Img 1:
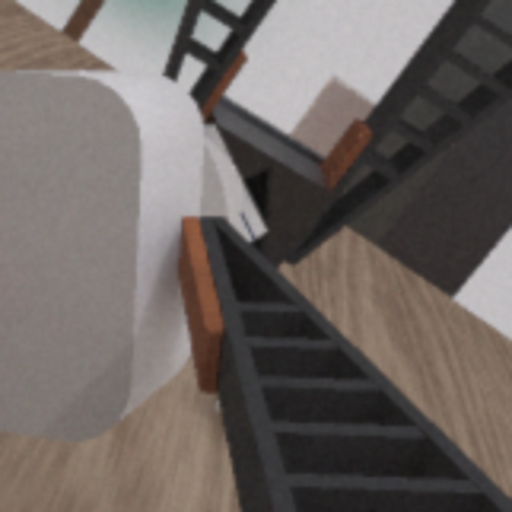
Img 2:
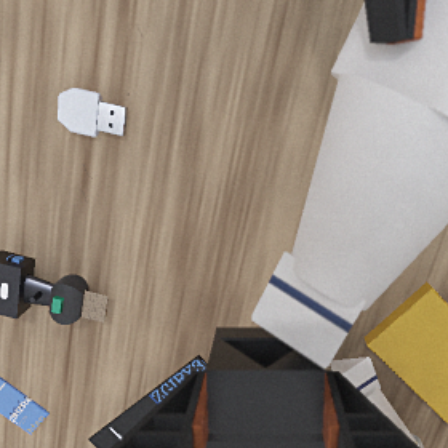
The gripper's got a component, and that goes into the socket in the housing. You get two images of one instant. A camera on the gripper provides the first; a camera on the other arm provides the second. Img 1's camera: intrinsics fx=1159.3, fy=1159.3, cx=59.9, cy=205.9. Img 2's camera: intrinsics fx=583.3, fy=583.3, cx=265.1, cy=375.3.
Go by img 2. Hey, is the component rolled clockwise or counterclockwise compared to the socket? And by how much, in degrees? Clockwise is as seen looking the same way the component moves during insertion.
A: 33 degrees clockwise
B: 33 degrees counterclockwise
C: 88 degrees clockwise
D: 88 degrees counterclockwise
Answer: B

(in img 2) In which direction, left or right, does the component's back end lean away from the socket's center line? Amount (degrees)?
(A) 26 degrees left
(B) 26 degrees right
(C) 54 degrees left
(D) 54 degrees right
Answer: B

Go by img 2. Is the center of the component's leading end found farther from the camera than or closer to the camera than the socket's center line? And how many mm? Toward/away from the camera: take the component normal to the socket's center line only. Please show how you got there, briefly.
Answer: Img 2: tip at [297, 341], socket at [265, 346]
Img 1: tip at [212, 191], socket at [230, 223]
Let g be the gap along the axis, d the offset away from img 2's camera, and s the offset to the right in img 2
s ≈ 8.4 mm
In img 2 it looks 1.5 mm out along the axis: 0.94 g + 0.35 d - 0.01 s = 1.5
In img 1 it looks -1.6 mm across the axis (right is positive): -0.78 d - 0.62 s = -1.6
Solving: g = 3.4 mm, d = -4.6 mm
Answer: closer, 4.6 mm
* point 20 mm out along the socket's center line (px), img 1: [242, 264]
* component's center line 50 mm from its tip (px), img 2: [397, 158]
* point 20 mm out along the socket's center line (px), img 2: [265, 274]
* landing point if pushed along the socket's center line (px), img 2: [296, 353]
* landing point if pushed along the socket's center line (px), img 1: [210, 185]

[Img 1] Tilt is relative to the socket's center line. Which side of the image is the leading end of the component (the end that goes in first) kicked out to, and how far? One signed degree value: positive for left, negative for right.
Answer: -16°

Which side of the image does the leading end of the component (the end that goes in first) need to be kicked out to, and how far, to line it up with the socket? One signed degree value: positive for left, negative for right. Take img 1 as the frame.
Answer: 16°
